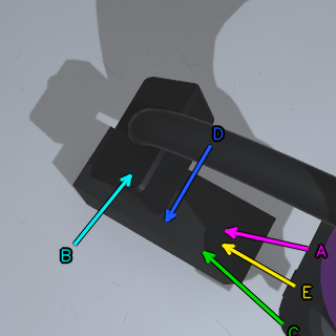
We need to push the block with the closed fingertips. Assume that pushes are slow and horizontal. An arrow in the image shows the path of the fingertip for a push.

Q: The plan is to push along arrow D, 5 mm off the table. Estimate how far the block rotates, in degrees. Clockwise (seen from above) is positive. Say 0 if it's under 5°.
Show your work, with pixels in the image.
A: The push goes from (210, 146) to (166, 220).
In the image, it goes mostly down.
The center of mass is at (170, 210). Projected to the push's height, it's at (169, 216).
The push's line passes through the center of mass.
Pushing down, through the center of mass, slides it with almost no turn.
Answer: 0
